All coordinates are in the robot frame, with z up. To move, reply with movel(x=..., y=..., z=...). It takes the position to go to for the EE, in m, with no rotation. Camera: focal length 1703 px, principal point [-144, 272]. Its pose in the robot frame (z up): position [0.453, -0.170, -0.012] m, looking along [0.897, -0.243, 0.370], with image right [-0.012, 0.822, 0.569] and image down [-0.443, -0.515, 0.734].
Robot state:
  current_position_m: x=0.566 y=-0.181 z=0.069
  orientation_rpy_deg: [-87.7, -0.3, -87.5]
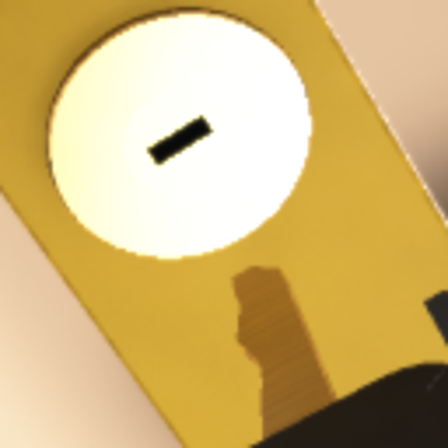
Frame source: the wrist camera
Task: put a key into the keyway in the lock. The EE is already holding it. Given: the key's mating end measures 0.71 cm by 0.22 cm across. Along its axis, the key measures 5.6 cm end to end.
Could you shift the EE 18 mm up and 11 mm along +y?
movel(x=0.566, y=-0.170, z=0.087)
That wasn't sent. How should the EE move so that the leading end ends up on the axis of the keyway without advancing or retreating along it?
movel(x=0.566, y=-0.181, z=0.070)
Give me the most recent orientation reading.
[-87.7, -0.3, -87.5]
